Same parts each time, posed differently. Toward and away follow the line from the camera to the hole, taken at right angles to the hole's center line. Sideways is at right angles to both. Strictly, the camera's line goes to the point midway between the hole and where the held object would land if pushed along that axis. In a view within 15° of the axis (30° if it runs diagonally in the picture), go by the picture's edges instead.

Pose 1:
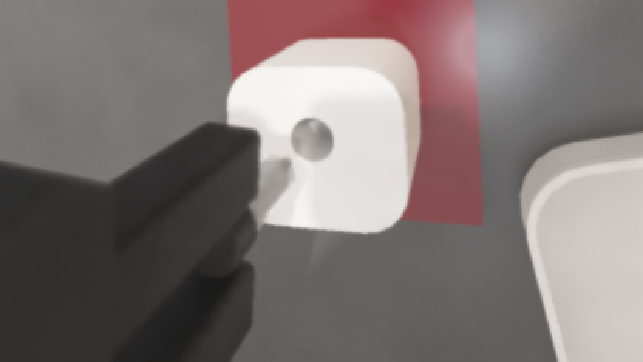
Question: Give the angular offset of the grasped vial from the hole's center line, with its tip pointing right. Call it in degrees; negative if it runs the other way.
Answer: 1

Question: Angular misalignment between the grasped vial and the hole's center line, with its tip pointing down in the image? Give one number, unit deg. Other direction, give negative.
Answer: 1

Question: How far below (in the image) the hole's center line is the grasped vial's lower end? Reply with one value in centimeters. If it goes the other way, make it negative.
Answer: 0.13

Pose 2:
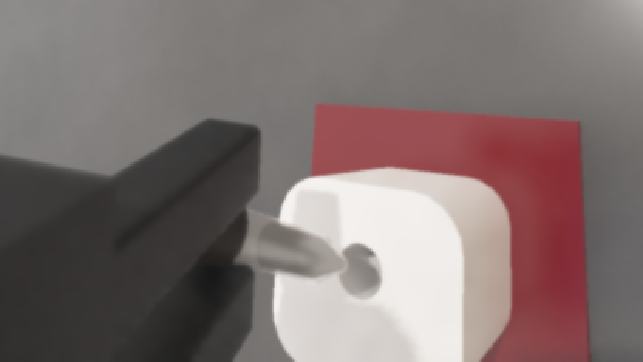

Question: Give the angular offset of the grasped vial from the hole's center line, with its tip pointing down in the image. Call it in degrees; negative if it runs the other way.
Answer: 23

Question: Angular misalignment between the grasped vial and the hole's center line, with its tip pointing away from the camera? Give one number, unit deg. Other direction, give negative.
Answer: -6

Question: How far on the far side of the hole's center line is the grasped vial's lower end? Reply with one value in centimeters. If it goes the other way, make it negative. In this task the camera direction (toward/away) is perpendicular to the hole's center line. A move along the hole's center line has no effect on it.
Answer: -0.33

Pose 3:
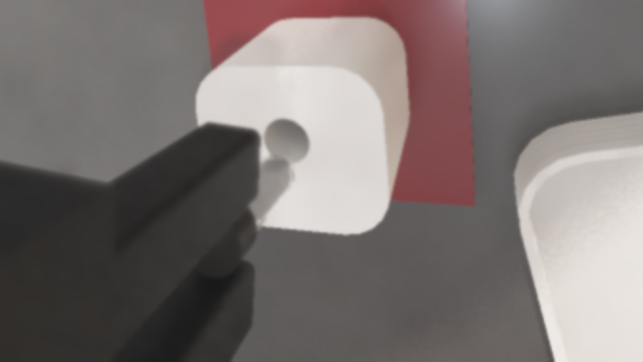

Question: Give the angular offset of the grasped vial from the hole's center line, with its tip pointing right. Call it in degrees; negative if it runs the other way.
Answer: 5

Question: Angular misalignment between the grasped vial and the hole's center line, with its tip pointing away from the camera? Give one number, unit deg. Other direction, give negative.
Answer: 7

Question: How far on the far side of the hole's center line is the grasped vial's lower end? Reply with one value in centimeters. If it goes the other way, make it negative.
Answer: 0.31

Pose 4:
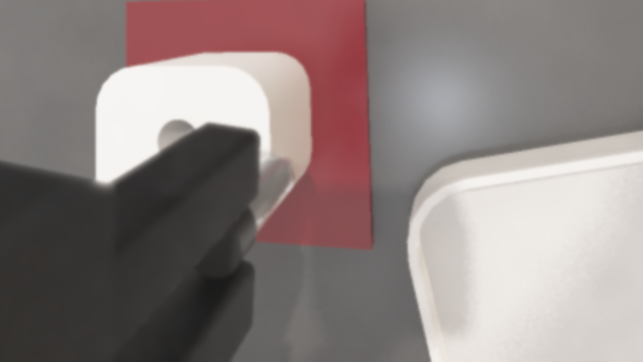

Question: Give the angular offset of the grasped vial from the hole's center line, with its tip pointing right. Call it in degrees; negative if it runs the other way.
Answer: 4

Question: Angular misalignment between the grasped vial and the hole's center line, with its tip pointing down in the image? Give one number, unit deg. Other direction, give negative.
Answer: -5

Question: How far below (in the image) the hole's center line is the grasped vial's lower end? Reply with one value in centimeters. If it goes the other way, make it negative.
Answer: 0.28

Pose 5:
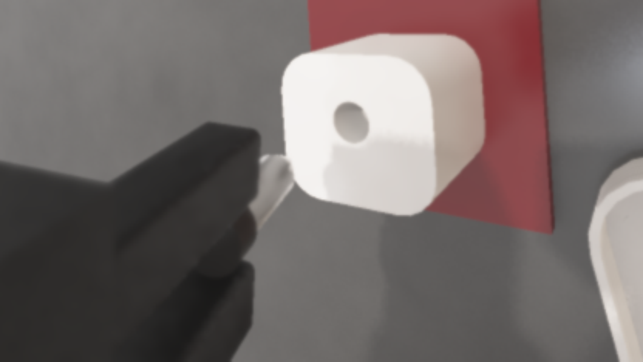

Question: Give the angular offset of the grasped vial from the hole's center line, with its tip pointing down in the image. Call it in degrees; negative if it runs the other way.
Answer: -9

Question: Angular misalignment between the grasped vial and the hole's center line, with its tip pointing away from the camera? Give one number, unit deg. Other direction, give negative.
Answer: 14

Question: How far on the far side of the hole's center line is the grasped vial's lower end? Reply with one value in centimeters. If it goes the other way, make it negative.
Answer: 0.31

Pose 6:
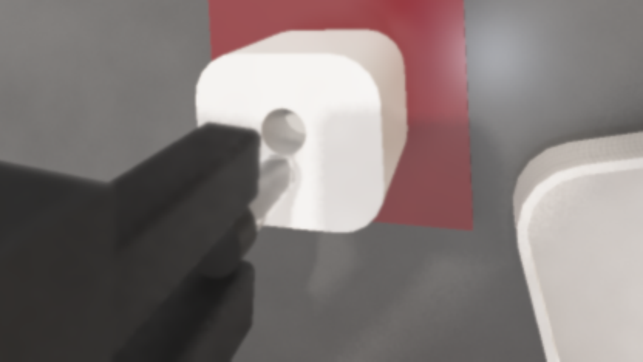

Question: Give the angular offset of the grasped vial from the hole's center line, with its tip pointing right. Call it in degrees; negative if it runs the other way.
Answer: 0

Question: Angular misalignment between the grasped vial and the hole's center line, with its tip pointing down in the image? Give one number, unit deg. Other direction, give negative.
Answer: 0

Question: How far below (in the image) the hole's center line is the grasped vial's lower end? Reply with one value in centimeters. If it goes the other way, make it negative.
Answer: 0.63
